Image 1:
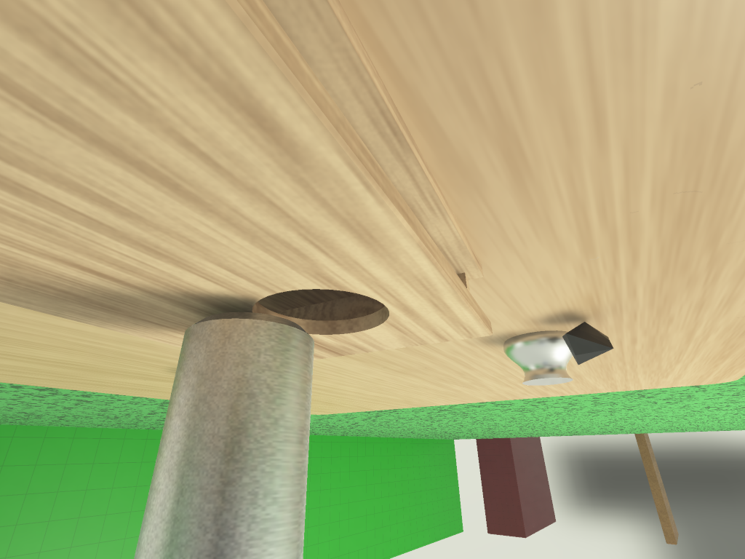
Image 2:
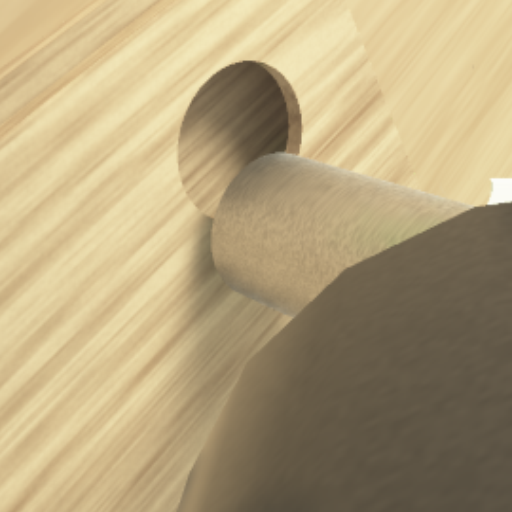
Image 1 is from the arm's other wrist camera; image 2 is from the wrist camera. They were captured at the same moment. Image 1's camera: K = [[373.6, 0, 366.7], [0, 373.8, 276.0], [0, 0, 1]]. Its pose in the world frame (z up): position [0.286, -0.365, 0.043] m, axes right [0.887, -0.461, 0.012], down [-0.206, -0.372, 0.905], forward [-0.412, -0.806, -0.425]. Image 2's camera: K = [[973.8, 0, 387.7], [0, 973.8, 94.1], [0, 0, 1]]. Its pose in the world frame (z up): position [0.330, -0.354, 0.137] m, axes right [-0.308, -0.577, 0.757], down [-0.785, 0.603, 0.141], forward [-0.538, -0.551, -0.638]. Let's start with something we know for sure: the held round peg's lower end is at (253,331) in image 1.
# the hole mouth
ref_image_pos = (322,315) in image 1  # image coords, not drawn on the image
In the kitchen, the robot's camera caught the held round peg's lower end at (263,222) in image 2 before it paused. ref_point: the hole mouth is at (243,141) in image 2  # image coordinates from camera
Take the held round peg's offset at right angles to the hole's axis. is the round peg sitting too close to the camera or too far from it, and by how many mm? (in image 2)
too far from the camera, 7 mm
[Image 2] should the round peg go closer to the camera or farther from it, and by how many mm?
closer to the camera, 7 mm
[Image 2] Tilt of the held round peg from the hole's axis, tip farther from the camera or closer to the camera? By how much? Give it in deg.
farther, 3 degrees
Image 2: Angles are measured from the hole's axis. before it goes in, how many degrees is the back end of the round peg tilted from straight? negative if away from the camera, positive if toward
+3°
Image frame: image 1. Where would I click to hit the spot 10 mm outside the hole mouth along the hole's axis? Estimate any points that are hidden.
(319,366)
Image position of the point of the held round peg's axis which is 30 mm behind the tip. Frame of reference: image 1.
(229,511)
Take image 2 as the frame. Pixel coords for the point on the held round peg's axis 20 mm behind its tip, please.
(347,253)
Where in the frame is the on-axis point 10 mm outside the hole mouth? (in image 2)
(285,152)
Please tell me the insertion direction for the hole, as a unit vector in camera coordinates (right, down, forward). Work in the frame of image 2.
[-0.76, -0.14, 0.64]
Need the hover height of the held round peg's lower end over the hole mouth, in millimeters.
3 mm
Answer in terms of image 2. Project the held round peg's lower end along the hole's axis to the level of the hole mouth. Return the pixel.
(252,218)
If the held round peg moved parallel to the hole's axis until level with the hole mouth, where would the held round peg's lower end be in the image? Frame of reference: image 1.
(254,318)
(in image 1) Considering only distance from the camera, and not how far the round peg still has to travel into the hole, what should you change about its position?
Move it closer to the camera
